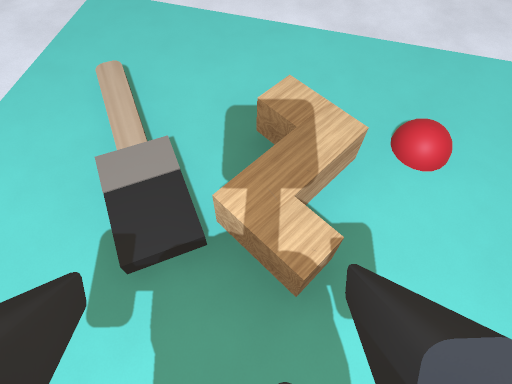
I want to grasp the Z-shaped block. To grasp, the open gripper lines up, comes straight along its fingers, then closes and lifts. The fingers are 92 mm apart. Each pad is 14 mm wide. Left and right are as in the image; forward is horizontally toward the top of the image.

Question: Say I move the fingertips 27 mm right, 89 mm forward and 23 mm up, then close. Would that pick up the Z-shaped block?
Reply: No

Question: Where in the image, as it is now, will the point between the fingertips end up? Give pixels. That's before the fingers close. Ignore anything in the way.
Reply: [287, 62]

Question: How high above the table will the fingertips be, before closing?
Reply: 80 mm

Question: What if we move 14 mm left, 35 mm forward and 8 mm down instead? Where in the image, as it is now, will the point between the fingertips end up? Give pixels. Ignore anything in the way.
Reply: [188, 208]

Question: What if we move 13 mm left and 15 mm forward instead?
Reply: [184, 245]

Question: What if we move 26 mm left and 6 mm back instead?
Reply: [138, 301]

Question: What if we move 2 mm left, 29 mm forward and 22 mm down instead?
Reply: [220, 235]
